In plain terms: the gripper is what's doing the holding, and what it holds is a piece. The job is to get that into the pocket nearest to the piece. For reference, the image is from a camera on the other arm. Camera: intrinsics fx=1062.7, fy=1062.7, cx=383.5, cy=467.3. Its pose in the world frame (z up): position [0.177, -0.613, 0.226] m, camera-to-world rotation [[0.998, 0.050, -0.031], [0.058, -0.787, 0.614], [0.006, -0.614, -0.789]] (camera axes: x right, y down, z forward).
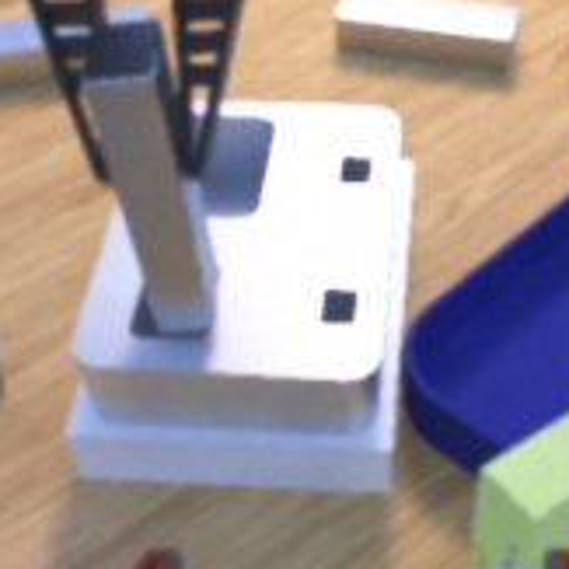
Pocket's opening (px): (176, 299)
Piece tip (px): (190, 299)
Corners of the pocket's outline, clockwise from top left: (148, 259), (223, 263), (206, 340), (126, 337)
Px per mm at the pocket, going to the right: 3.4
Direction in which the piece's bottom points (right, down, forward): [0.07, 0.63, 0.77]

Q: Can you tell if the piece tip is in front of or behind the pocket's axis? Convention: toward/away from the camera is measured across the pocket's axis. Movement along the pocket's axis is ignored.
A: In front

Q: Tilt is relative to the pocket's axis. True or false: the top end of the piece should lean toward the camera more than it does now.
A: True

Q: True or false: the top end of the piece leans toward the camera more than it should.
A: False

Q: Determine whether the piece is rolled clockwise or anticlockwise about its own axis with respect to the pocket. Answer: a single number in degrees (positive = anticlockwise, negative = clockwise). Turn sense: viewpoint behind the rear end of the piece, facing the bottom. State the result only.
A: 8.0

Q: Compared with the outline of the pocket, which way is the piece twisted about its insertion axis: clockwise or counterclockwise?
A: It's twisted counterclockwise.

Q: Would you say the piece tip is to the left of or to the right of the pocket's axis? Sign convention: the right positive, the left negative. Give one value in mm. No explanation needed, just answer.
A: 3.8

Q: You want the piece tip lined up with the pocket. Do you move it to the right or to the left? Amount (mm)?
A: Left, 3.8 mm

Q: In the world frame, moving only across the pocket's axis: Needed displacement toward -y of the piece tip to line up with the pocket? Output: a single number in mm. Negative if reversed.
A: -2.1

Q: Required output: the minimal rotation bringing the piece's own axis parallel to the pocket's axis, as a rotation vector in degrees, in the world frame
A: [1, 4, 0]

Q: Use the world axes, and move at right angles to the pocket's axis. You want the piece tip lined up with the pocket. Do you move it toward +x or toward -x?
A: -x

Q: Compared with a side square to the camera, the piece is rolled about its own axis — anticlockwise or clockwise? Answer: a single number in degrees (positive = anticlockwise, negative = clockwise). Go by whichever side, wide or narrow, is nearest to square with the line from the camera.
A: -12.1

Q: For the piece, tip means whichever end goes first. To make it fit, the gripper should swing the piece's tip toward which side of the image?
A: Left

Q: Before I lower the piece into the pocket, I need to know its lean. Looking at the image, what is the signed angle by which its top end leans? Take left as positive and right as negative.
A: 3.7°

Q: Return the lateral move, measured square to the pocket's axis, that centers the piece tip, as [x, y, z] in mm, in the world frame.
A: [-4.7, 2.1, 0.0]
